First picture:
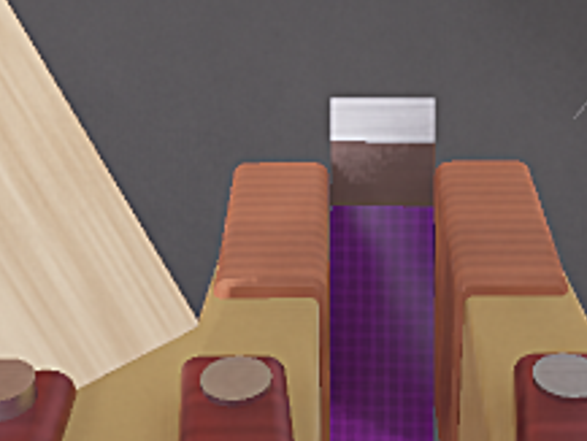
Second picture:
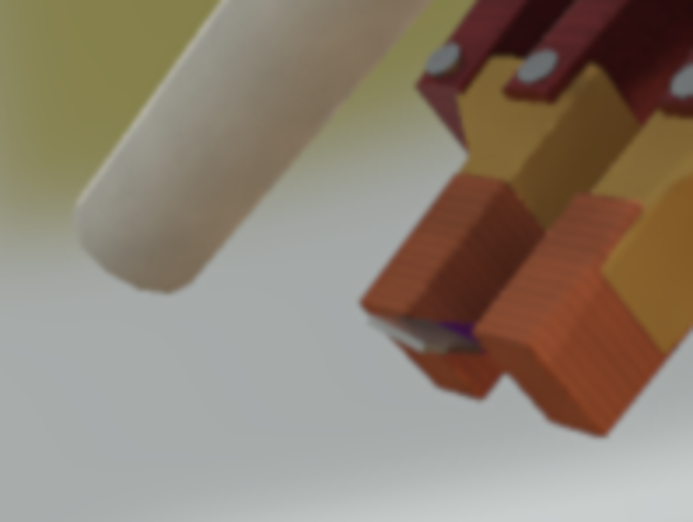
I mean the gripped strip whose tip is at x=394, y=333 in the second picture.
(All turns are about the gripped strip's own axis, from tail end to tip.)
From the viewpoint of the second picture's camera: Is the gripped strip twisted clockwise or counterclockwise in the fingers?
clockwise

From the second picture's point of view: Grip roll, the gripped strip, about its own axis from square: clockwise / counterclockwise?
clockwise
